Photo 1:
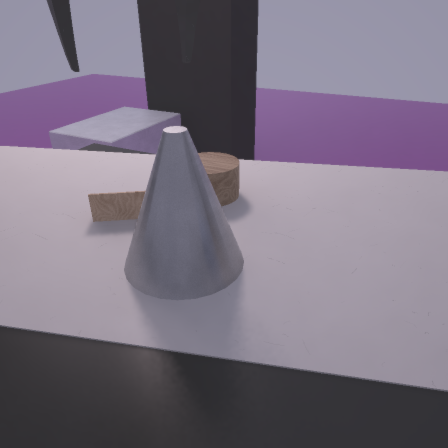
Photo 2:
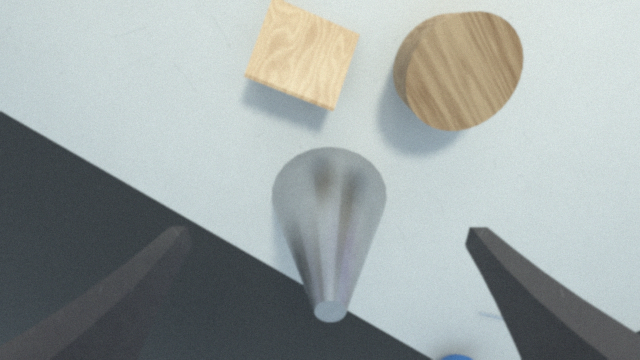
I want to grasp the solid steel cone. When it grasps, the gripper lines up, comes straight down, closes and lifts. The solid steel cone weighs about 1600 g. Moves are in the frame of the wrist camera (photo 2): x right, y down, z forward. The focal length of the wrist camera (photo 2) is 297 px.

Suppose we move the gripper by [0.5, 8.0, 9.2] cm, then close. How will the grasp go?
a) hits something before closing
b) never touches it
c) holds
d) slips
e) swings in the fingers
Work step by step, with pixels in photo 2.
Open fingertips: [267, 343] and [396, 344]
Their height above the table: 7.9 cm
Way in: clear.
Between the pads: nothing. They close 3.2 cm to the side of it.
Answer: b
